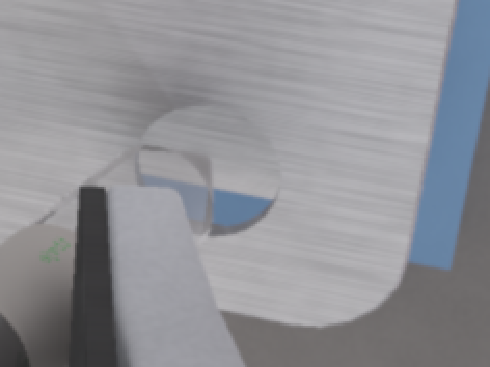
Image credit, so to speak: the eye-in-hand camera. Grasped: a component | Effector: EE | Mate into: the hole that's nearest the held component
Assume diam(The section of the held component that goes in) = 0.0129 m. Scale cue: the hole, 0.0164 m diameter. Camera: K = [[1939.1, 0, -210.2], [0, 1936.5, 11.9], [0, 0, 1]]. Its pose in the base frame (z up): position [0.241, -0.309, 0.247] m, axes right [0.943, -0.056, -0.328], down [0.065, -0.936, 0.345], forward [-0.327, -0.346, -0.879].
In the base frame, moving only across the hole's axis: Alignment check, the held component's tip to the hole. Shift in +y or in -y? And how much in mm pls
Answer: -y, 0.9 mm
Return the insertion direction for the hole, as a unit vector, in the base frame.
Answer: [0.00, 0.00, -1.00]
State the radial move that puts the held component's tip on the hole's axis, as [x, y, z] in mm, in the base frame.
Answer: [0.7, -0.9, 0.0]
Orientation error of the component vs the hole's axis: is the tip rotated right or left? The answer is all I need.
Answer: right
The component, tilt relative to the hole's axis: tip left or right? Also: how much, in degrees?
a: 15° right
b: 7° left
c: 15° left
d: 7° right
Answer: a
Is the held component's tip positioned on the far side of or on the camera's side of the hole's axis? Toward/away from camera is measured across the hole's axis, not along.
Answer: camera's side
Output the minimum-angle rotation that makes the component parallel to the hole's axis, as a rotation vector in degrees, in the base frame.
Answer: [3, 15, 0]
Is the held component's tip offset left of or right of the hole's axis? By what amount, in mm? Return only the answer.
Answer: left, 1.0 mm
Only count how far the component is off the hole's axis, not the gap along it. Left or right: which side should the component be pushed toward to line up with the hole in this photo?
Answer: right
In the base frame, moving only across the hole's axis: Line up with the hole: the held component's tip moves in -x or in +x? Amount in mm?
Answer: +x, 0.7 mm
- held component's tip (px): [199, 165]
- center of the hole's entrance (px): [206, 171]
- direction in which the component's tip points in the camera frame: [0.57, -0.27, 0.78]
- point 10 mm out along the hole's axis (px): [194, 210]
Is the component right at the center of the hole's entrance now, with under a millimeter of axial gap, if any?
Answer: yes
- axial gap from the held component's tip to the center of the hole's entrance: 0.6 mm
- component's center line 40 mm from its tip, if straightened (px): [139, 340]
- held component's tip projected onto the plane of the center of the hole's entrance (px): [200, 163]
